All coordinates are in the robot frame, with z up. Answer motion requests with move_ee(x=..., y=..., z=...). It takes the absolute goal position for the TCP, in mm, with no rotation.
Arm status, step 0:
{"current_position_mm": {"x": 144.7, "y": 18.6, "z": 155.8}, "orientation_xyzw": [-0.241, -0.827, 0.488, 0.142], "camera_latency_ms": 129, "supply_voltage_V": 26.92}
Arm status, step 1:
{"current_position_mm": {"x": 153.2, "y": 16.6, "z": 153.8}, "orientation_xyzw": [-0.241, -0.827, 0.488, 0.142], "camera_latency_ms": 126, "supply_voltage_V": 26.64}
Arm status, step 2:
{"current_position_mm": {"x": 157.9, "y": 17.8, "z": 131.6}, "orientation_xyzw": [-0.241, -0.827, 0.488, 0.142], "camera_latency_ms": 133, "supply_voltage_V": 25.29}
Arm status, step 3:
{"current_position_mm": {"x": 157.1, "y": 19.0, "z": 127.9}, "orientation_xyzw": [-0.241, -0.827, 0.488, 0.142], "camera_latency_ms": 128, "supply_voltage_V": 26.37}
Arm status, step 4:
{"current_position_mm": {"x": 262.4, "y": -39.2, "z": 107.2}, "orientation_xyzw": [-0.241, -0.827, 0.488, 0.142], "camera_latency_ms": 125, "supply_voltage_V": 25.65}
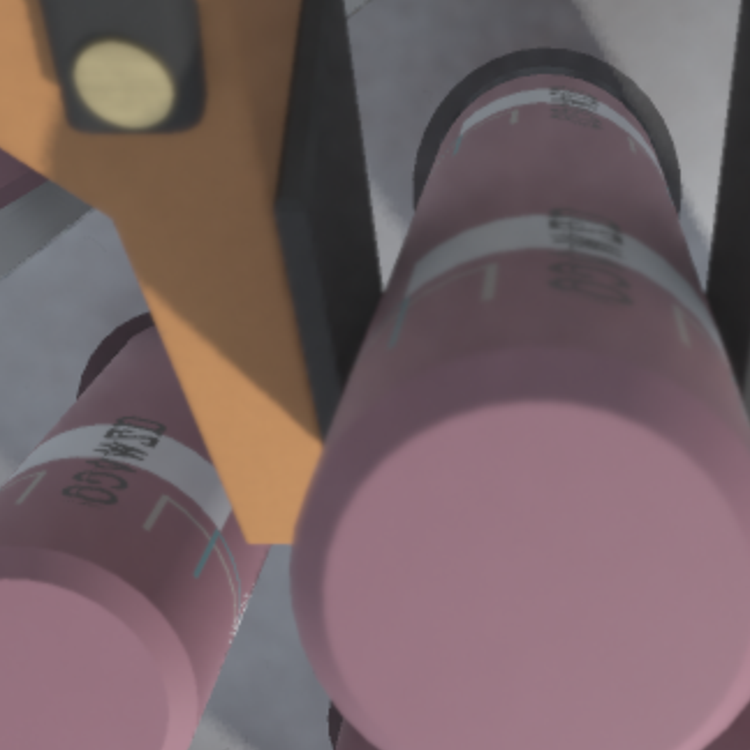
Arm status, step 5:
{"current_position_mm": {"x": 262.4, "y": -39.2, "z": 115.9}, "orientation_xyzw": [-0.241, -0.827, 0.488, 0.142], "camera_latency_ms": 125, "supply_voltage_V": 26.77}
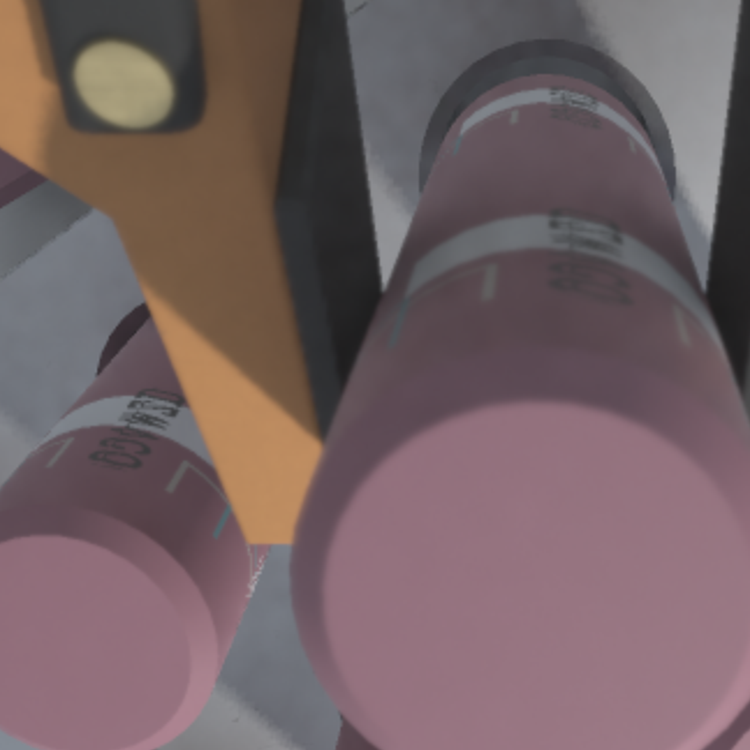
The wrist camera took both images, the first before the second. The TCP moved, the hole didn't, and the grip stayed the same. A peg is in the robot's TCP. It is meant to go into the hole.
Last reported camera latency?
125 ms
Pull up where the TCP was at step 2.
{"x": 157.9, "y": 17.8, "z": 131.6}
